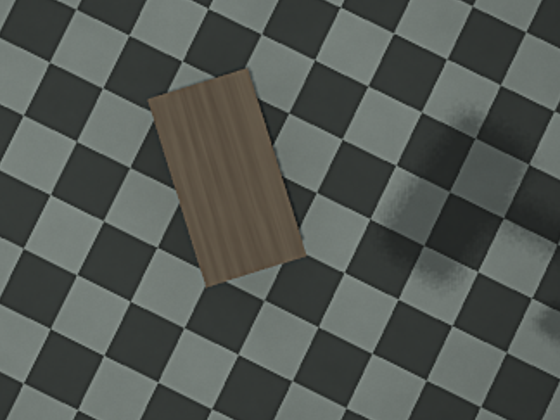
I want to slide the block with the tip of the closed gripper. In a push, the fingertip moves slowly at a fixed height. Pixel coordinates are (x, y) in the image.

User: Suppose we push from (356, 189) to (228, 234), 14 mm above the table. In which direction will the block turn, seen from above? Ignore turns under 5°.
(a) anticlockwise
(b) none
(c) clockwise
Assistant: c
